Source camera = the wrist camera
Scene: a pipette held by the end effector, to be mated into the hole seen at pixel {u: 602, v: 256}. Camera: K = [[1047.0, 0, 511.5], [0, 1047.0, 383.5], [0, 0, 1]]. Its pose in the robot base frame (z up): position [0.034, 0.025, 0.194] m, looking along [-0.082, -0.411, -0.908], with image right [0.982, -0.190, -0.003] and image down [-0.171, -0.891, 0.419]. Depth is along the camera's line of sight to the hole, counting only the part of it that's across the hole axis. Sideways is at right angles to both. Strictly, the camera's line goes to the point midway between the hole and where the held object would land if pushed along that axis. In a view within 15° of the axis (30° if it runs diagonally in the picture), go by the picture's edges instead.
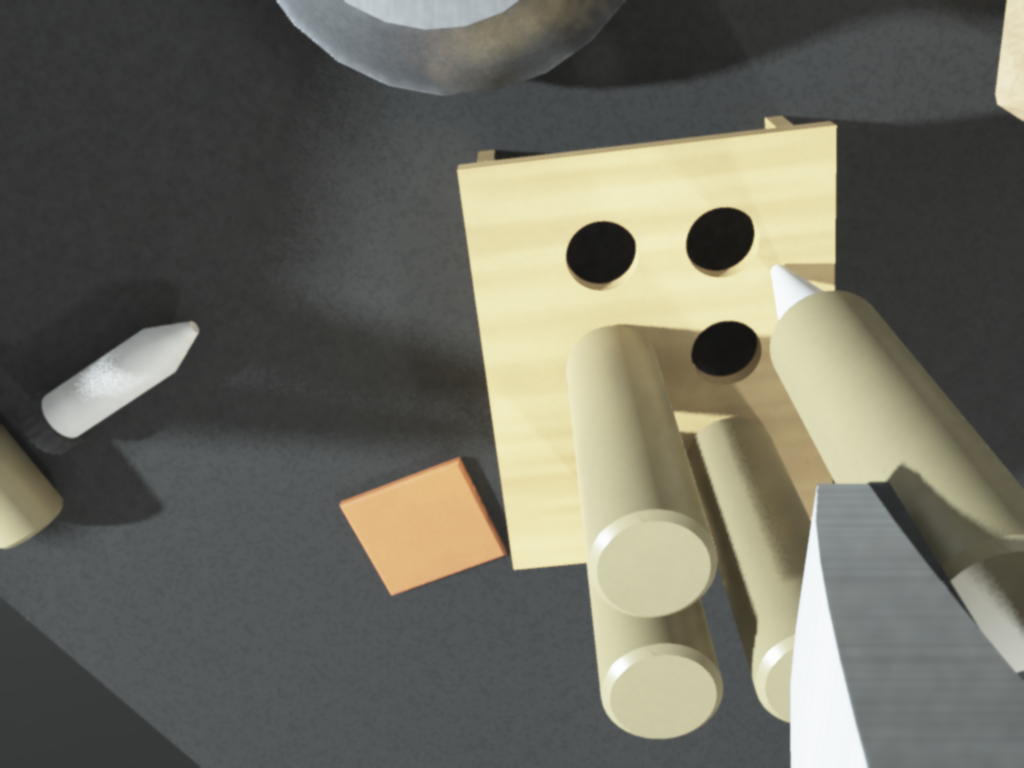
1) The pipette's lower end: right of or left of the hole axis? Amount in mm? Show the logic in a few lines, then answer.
Tip at (778, 271), hole at (602, 256)
Gap along the axis ≈ 1.0 mm
Pushed straight in, it lands at (777, 269)
Its miss has a component of 152.1 px right
Scale that way ≈ 6.18 px/mm
Offset = 152.1 / 6.18 = 24.6 mm
So: right, 24.6 mm

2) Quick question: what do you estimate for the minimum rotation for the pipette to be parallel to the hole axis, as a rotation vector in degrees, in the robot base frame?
[-1, 0, 0]

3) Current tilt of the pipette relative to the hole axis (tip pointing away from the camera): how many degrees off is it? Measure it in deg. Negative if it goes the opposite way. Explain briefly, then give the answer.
Tip at (778, 271)
50 mm back along its center line: (871, 411)
If it were straight, that would be at (872, 403)
The difference has a component of 6.6 px away from the camera
At about 7.12 px/mm, that's 6.6 / 7.12 = 0.9 mm
Its tail end leans asin(0.9 / 50) = 1° that way, so its tip points towards the camera
So: -1

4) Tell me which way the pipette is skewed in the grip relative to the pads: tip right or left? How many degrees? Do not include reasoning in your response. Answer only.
0°

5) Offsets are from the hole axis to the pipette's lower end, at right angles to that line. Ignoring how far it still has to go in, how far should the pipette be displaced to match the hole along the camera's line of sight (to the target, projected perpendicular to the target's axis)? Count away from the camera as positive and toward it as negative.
-15.5 mm
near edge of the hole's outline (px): (585, 224)
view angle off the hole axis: 18°
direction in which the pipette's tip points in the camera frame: [0.00, -0.44, 0.90]
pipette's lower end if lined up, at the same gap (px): (602, 258)
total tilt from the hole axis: 1°
